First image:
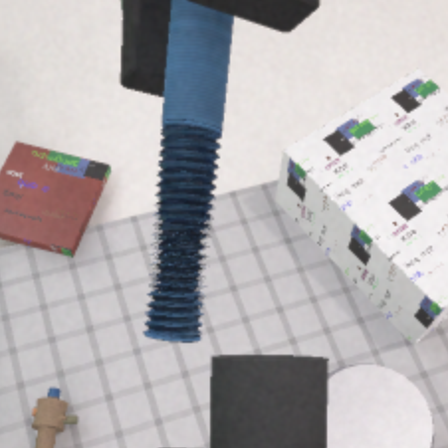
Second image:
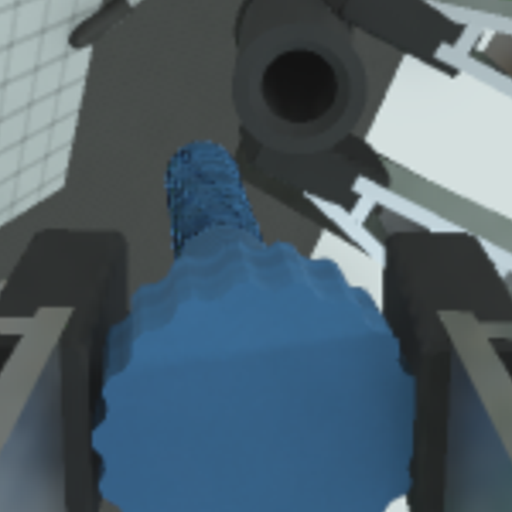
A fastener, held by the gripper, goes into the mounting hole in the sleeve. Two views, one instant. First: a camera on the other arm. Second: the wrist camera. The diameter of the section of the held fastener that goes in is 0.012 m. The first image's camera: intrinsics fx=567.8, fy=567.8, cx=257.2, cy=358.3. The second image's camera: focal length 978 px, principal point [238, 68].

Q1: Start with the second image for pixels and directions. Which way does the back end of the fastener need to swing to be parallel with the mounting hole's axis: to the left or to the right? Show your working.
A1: Tip at [201, 174]
50 mm back along its center line: [230, 303]
If it were straight, that would be at [169, 321]
The difference has a component of 59.2 px to the right
At about 8.79 px/mm, that's 59.2 / 8.79 = 6.7 mm
Its back end leans asin(6.7 / 50) = 8° that way, so its tip points to the left
Answer: left

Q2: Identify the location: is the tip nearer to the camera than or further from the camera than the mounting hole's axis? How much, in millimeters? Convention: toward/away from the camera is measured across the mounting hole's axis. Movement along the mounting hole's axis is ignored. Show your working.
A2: The second image: tip at [201, 174], mounting hole at [299, 89]
The first image: tip at [172, 337], mounting hole at [269, 357]
Let g be the gap along the axis, d the offset away from the second image's camera, and s the offset to the right in the second image
s ≈ -15.0 mm
In the second image it looks 12.1 mm out along the axis: 0.25 g + 0.95 d + 0.18 s = 12.1
In the first image it looks 3.6 mm out along the axis: 1.0 g - 0.02 d - 0.05 s = 3.6
Solving: g = 3.1 mm, d = 14.8 mm
Answer: further, 14.8 mm

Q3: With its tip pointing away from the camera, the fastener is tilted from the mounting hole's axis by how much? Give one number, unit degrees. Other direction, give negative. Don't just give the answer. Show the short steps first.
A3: If it were straight, the fastener would be seen about 20° from end-on
It's seen about 17° from end-on
Its back end leans 20 - 17 = 3° nearer to the camera, so its tip points further from the camera
Answer: 3

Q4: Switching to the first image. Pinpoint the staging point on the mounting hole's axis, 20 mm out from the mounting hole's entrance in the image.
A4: [271, 250]

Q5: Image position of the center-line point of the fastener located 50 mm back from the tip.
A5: [197, 75]

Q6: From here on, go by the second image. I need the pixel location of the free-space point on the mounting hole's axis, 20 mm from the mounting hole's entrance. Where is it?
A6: [303, 124]

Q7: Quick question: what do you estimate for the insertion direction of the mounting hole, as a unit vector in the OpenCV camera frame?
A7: [0.03, -0.23, 0.97]

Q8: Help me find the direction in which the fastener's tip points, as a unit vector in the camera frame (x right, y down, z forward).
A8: [-0.10, -0.19, 0.98]

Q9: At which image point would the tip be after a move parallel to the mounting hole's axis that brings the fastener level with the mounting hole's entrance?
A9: [202, 168]

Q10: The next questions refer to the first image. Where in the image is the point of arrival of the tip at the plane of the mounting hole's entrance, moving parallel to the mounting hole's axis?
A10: [172, 353]

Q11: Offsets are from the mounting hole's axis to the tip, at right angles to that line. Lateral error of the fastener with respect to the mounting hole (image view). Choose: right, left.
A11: Left

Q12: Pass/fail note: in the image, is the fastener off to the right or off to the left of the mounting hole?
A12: Off to the left
